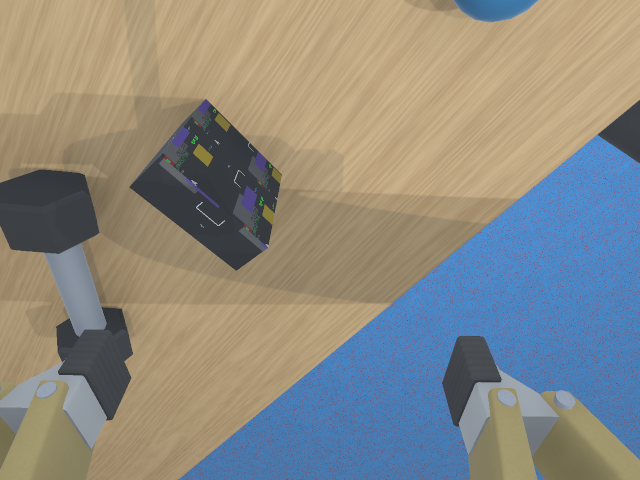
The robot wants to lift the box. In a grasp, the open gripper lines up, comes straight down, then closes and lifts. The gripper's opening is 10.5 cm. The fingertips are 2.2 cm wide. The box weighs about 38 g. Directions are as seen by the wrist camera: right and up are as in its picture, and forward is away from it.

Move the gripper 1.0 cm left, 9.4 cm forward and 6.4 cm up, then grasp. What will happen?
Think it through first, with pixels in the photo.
Open fingertips: (189, 192) and (376, 195)
Their height above the table: 6.2 cm
Way in: a finger hits the box at (168, 194).
Answer: A finger hits the box on the way in.

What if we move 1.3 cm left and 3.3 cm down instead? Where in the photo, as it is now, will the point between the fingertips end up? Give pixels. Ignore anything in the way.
(243, 460)

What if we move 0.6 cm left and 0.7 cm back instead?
(264, 365)
